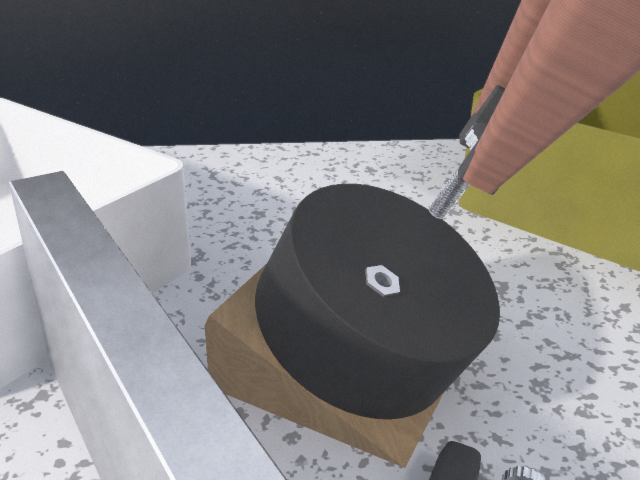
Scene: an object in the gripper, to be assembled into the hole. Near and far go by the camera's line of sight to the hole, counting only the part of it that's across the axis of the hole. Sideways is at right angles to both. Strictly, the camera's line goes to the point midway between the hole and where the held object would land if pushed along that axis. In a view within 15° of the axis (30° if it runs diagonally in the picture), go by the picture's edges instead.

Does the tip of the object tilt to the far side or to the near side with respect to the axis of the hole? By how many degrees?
1° to the far side
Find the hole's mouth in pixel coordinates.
(383, 279)
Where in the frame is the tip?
(436, 212)
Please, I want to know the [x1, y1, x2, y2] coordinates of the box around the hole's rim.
[374, 272, 392, 287]
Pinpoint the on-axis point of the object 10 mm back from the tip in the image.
(453, 190)
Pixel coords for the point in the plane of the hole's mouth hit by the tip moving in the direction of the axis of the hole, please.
(387, 281)
